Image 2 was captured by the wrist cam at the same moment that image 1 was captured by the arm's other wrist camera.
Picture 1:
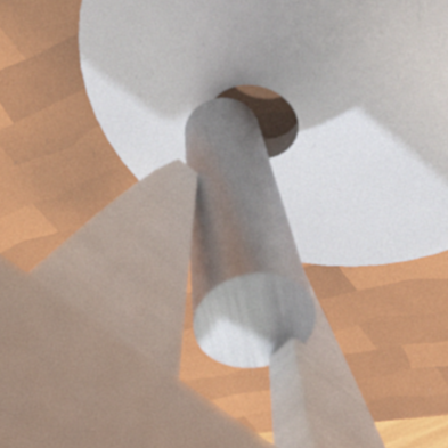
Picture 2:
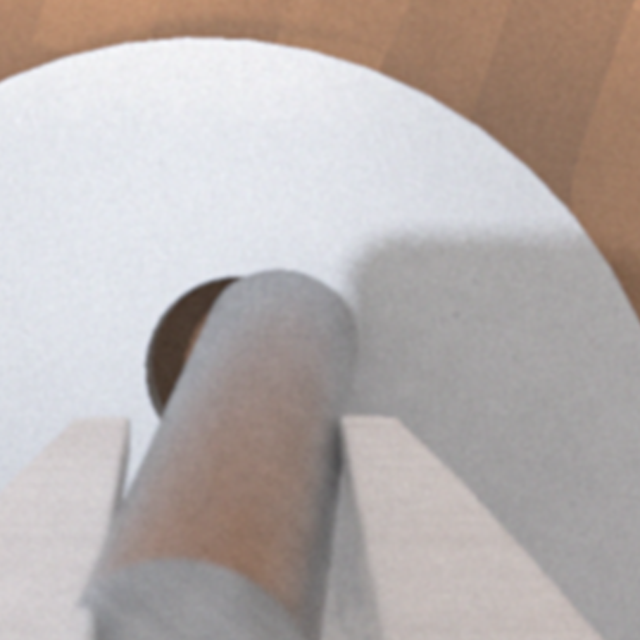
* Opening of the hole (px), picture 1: [252, 123]
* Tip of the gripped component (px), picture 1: [221, 132]
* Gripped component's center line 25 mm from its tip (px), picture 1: [232, 192]
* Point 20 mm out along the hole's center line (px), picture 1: [236, 181]
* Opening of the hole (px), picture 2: [237, 369]
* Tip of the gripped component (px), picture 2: [281, 341]
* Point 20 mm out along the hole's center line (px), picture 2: [227, 384]
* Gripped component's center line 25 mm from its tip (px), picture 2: [251, 445]
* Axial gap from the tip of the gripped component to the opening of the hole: 5.3 mm
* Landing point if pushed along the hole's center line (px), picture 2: [282, 339]
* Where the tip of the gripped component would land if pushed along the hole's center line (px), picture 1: [226, 118]
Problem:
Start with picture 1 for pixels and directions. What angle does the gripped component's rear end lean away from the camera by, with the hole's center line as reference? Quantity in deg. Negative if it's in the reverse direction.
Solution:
-15
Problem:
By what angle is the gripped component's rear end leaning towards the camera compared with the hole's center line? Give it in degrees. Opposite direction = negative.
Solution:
15
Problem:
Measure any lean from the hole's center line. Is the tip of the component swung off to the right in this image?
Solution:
No.
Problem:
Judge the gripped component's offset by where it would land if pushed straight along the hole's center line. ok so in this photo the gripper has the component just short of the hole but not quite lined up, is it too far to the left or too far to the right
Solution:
too far to the left
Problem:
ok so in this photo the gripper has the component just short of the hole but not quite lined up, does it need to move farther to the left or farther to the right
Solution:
farther to the right
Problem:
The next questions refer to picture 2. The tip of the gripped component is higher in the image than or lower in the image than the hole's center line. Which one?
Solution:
Higher
